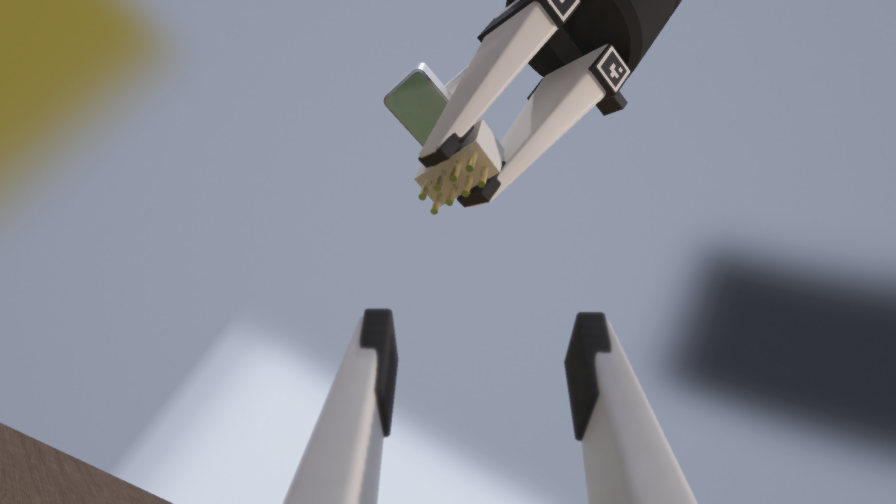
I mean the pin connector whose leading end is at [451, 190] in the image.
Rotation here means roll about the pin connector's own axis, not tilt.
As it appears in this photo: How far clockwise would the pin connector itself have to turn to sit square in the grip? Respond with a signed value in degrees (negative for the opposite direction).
-5

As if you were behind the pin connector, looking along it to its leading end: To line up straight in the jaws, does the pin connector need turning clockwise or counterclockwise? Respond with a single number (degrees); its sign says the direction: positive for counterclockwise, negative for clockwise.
-5

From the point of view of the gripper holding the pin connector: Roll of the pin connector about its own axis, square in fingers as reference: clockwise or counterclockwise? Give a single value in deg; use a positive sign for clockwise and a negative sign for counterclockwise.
-5
